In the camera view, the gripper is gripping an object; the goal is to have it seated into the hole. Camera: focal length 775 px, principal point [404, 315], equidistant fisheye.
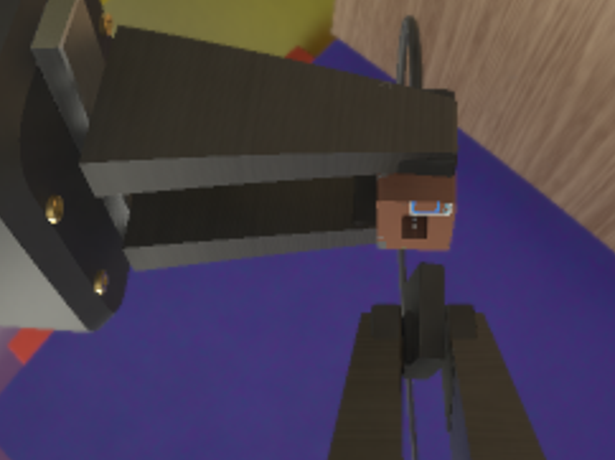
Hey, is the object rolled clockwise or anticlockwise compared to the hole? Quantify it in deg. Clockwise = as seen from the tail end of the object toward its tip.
Clockwise, 15.5 degrees

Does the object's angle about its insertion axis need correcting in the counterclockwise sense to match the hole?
Yes.

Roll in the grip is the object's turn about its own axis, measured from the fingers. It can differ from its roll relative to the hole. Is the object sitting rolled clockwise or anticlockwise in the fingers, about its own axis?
Clockwise

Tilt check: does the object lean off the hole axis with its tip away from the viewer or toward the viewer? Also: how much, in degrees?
Away, 2.5 degrees

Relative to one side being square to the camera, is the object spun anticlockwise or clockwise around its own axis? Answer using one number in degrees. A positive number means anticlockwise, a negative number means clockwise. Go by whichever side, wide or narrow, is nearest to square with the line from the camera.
-18.0

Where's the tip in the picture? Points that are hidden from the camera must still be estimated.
[424, 274]

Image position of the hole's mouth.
[415, 227]

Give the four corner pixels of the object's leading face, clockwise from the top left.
[420, 260], [445, 264], [427, 287], [403, 284]

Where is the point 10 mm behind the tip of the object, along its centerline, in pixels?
[423, 323]

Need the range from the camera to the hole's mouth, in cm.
15.5 cm

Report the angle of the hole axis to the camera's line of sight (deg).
62.6 degrees

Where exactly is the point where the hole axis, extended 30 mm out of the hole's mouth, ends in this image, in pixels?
[413, 371]

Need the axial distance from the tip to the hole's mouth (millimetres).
12 mm

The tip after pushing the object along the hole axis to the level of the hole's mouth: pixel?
[424, 220]
